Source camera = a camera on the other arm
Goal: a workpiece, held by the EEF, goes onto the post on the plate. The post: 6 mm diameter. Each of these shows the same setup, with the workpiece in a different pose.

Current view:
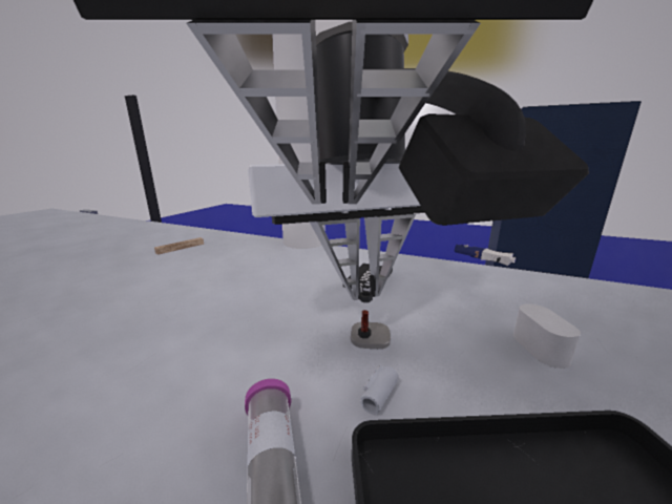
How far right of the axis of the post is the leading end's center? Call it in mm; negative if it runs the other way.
0
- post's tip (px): [365, 311]
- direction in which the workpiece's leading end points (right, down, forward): [0.00, 0.95, 0.33]

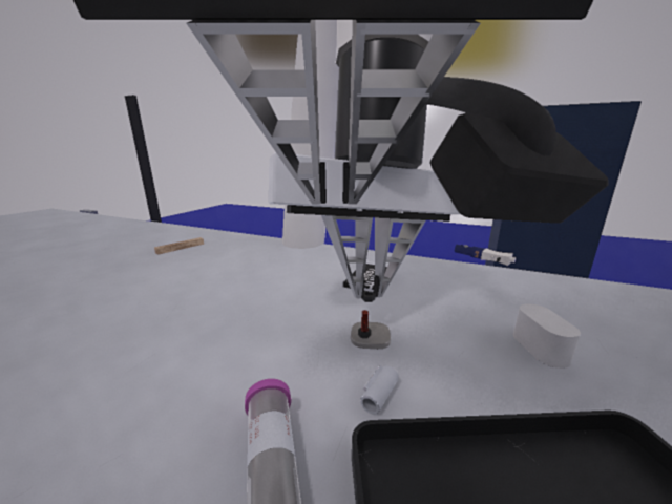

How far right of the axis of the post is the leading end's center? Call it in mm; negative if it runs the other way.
2
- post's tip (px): [365, 311]
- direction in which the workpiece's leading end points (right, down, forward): [0.00, 0.95, 0.33]

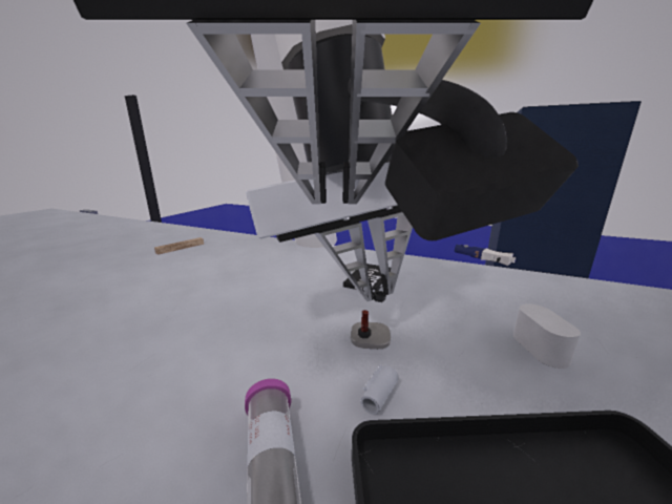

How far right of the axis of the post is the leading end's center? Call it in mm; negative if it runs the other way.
10
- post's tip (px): [365, 311]
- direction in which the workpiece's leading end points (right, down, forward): [-0.10, 0.91, 0.41]

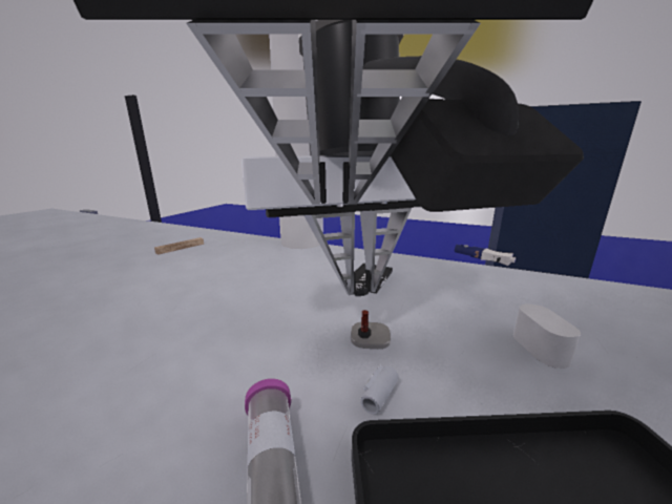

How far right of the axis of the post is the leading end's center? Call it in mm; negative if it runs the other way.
-3
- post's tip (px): [365, 311]
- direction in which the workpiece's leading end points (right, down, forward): [0.19, 0.98, 0.02]

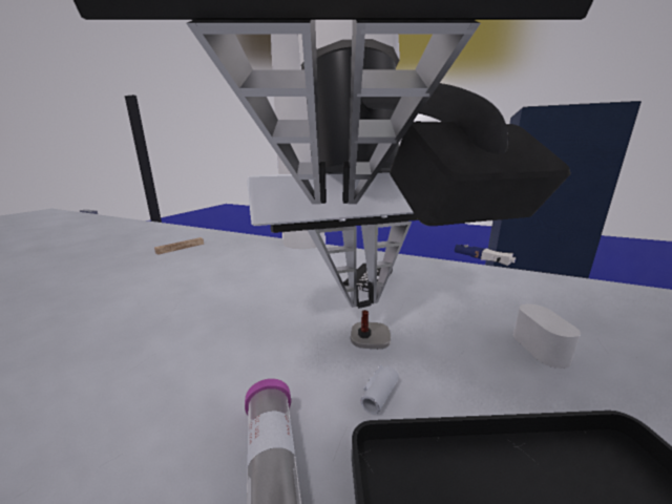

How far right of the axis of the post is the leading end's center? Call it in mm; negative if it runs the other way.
0
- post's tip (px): [365, 311]
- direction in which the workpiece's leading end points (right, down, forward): [0.22, 0.96, -0.17]

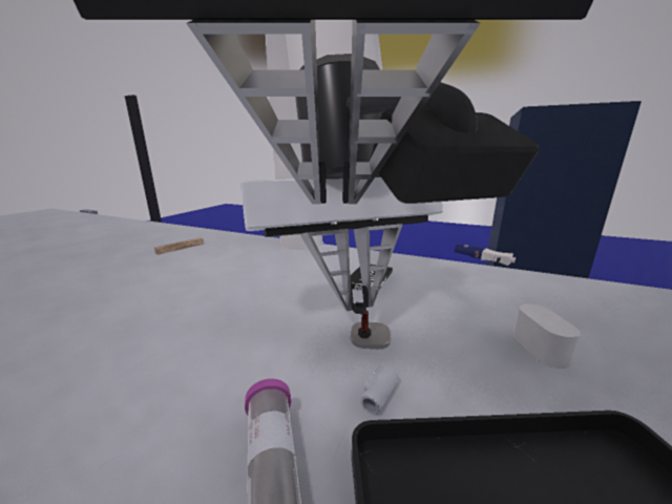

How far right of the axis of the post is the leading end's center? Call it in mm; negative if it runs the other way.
-5
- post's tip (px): [365, 311]
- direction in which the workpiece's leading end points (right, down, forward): [-0.01, 0.92, 0.38]

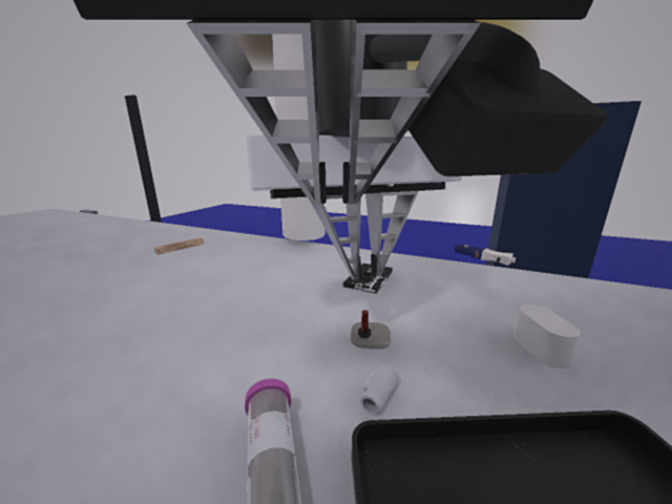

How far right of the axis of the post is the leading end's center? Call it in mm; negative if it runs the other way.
0
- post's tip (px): [365, 311]
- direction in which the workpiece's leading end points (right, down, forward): [-0.02, 0.94, 0.33]

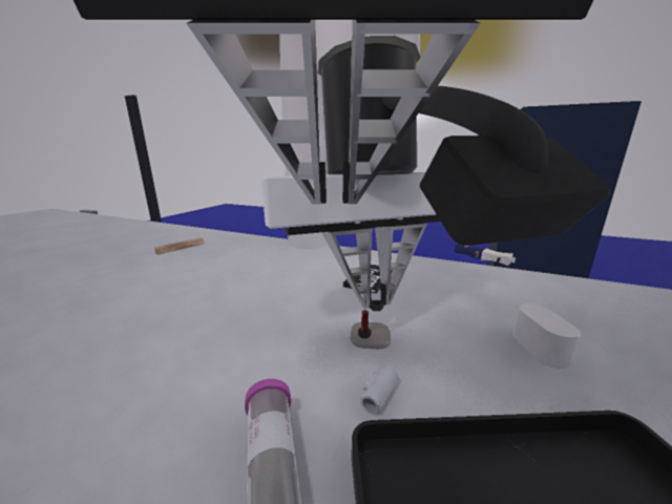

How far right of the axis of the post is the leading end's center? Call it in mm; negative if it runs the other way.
9
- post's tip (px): [365, 311]
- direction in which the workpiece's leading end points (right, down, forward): [0.06, 0.92, 0.39]
